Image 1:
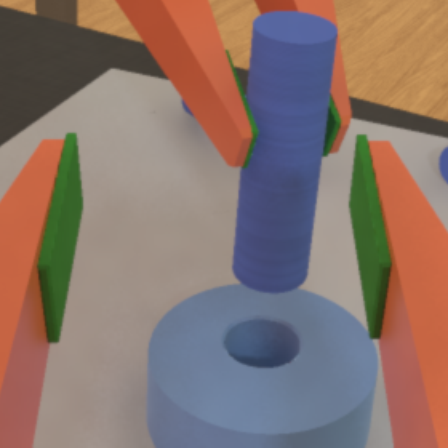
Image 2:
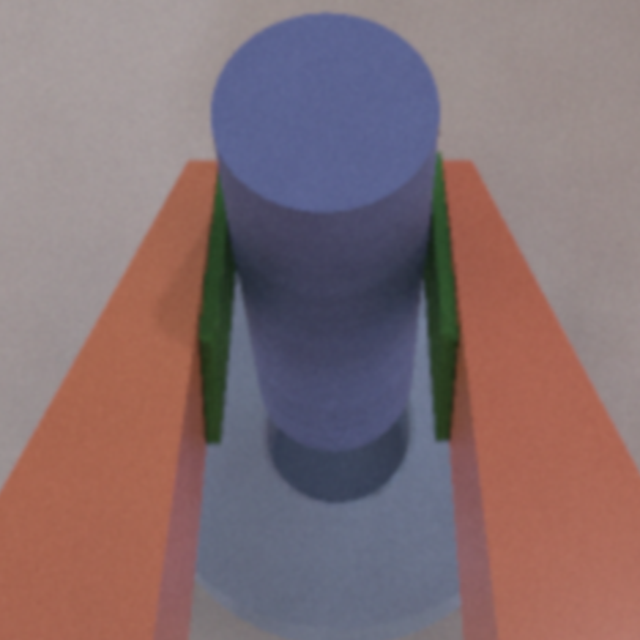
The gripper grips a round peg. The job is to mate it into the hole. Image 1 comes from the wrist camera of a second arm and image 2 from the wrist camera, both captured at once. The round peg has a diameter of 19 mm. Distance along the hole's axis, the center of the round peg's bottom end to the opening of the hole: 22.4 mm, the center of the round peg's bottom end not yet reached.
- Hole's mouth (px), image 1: (262, 340)
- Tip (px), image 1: (270, 269)
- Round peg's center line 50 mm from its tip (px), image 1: (288, 90)
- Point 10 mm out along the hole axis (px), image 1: (265, 308)
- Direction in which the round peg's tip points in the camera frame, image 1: [-0.10, 0.91, 0.41]
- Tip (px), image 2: (335, 374)
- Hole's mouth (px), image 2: (338, 427)
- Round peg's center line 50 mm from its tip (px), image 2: (329, 193)
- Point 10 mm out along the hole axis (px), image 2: (337, 408)
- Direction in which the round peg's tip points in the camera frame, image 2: [-0.05, 0.53, 0.84]
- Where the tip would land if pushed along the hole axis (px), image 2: (337, 421)
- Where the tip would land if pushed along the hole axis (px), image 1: (264, 342)
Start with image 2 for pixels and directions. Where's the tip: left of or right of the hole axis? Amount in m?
Left, 0.0001 m
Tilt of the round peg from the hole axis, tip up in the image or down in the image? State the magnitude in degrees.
Down, 3 degrees
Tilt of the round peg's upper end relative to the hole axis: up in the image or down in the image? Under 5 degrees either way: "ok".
ok
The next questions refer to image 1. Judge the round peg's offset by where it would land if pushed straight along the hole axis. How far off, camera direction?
0.8 mm too close to the camera.
